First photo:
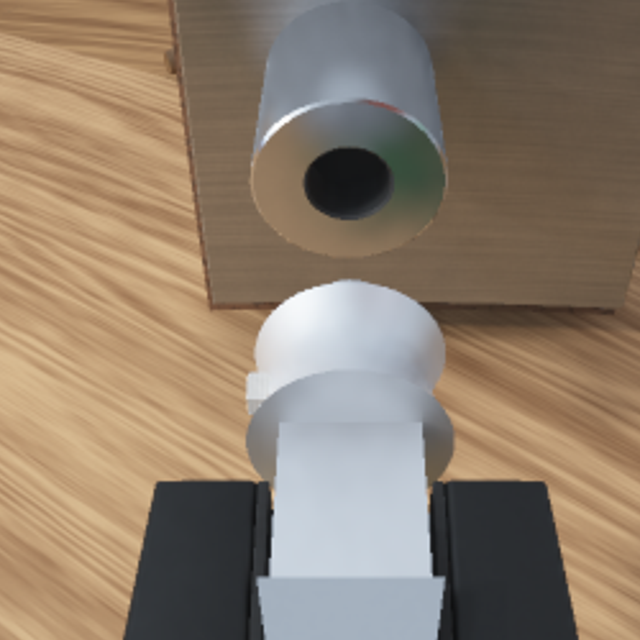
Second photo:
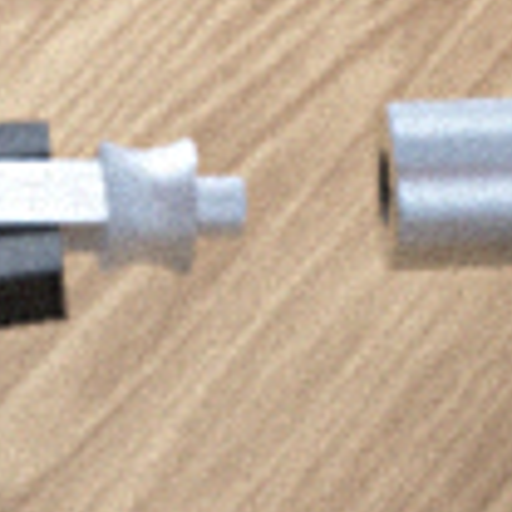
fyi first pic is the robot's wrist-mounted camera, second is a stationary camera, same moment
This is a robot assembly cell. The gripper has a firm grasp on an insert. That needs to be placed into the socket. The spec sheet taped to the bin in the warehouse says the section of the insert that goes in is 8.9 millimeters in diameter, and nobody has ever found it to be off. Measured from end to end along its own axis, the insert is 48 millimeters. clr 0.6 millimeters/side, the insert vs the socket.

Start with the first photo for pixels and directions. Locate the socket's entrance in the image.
[349, 184]
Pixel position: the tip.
[350, 310]
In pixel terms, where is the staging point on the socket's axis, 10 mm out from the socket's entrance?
[348, 233]
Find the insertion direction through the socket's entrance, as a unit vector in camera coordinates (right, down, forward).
[0.00, -0.84, 0.55]
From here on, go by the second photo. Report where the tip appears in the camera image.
[241, 208]
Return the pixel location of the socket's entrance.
[384, 187]
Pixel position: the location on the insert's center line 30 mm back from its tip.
[29, 207]
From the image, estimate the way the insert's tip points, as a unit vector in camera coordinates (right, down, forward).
[1.00, 0.00, 0.09]
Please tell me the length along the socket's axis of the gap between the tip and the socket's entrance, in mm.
20.3 mm
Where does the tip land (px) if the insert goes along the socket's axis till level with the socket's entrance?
[383, 202]
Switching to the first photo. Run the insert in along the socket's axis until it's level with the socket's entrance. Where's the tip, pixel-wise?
[350, 201]
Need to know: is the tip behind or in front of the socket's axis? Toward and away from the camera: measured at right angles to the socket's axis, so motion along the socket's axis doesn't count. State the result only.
behind
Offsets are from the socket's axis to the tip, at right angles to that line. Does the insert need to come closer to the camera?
Yes.
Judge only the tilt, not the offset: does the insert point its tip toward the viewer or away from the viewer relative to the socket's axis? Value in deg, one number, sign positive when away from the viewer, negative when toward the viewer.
3
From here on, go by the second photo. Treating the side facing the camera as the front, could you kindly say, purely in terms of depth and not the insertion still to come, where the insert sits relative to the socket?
Behind it
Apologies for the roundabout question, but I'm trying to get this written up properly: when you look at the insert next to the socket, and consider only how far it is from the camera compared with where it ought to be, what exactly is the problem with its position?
It's too far from the camera
